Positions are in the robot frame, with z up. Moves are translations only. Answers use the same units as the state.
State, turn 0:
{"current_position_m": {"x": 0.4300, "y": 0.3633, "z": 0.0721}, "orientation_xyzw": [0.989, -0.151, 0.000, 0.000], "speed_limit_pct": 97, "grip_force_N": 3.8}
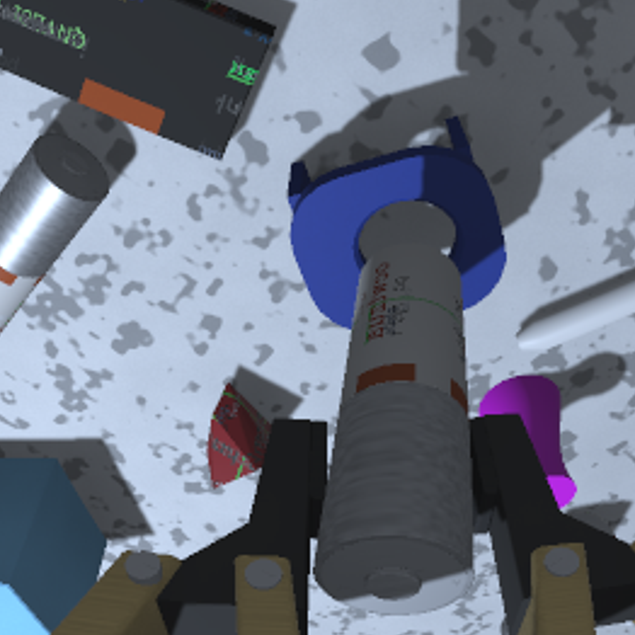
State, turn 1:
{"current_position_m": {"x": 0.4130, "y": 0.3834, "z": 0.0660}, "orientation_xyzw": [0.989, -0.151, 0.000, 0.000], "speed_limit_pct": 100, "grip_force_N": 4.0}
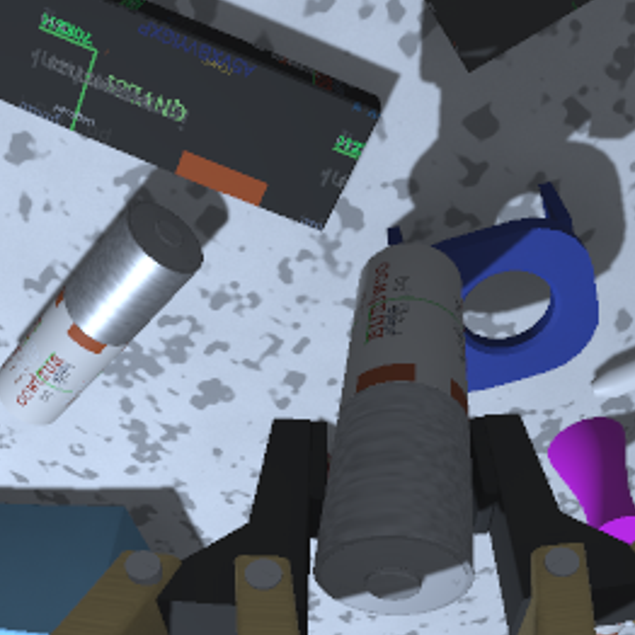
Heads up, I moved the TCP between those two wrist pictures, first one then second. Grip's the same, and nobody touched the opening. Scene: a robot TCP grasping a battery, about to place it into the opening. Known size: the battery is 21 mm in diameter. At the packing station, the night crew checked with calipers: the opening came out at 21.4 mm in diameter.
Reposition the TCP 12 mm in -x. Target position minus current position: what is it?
{"x": -0.0120, "y": 0.0000, "z": 0.0000}
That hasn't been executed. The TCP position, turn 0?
{"x": 0.4300, "y": 0.3633, "z": 0.0721}
